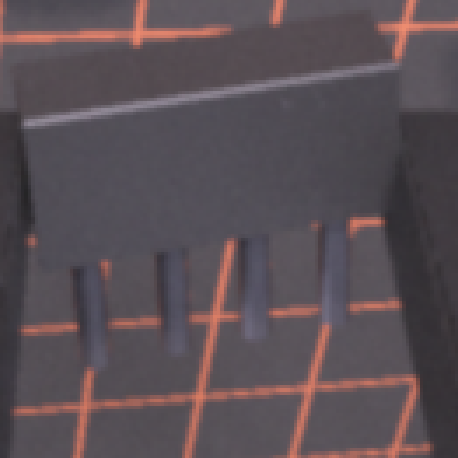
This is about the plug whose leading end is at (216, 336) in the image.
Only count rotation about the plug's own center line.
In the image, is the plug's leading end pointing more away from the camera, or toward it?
Away
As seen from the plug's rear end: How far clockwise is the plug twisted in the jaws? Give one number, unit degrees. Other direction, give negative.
-10
